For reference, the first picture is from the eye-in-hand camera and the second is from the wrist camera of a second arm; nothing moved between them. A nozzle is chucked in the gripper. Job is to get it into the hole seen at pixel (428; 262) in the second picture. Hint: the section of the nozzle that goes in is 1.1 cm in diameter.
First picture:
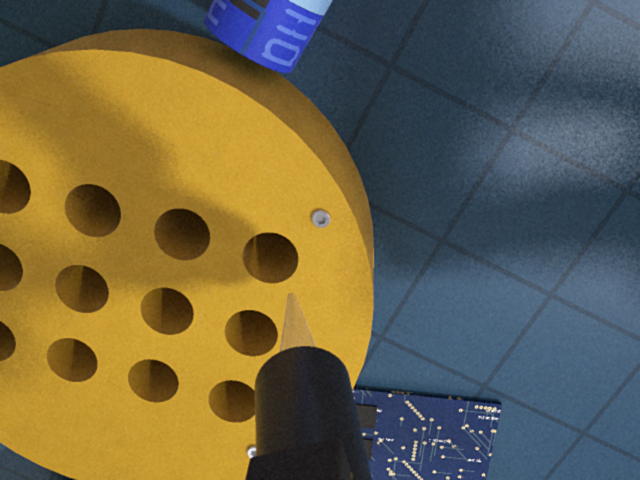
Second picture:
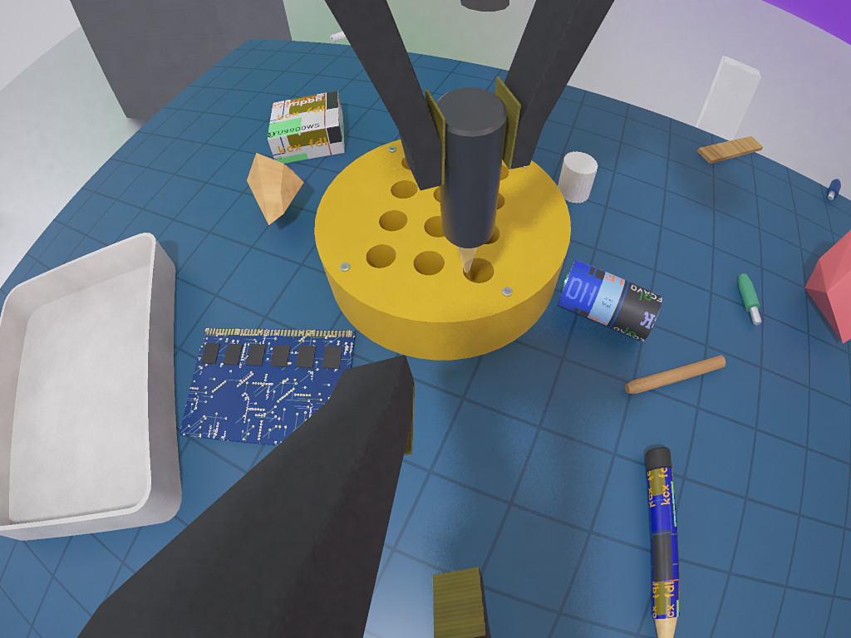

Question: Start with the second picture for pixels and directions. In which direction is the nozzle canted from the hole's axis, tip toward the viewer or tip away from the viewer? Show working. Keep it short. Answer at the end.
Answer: If it were straight, the nozzle would be seen about 37° from end-on
It's seen about 27° from end-on
Its rear end leans 37 - 27 = 10° toward the viewer, so its tip points away from the viewer
Answer: away
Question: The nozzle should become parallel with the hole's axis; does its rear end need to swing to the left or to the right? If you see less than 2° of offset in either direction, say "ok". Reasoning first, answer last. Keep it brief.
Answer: Tip at (466, 270)
50 mm back along its center line: (468, 204)
If it were straight, that would be at (471, 186)
The difference has a component of 3.2 px to the left
At about 2.88 px/mm, that's 3.2 / 2.88 = 1.1 mm
Its rear end leans asin(1.1 / 50) = 1° that way, so its tip points to the right
Answer: ok
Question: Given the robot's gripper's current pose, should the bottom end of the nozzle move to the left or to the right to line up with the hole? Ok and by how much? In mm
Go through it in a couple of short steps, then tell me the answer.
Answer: Tip at (466, 270), hole at (428, 262)
Gap along the axis ≈ 8.7 mm
Pushed straight in, it lands at (466, 282)
Its miss has a component of 37.2 px to the right
Scale that way ≈ 2.18 px/mm
Offset = 37.2 / 2.18 = 17.1 mm
Answer: left, 17.1 mm
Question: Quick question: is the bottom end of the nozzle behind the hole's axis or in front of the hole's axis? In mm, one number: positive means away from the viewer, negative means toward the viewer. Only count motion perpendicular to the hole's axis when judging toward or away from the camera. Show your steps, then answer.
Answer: The second picture: tip at (466, 270), hole at (428, 262)
The first picture: tip at (291, 296), hole at (251, 333)
Let g be the gap along the axis, d the offset away from the second picture's camera, and s the offset to the right in the second picture
s ≈ 17.1 mm
In the second picture it looks -4.3 mm out along the axis: 0.61 g + 0.79 d - 0.05 s = -4.3
In the first picture it looks 6.9 mm across the axis (right is positive): -0.97 d - 0.23 s = 6.9
Solving: g = 8.8 mm, d = -11.2 mm
Answer: -11.2
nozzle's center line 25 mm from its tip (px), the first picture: (298, 353)
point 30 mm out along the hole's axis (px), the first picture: (230, 400)
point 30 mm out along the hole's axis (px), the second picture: (426, 219)
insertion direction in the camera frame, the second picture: [0.04, 0.51, 0.86]
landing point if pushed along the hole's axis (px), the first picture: (295, 280)
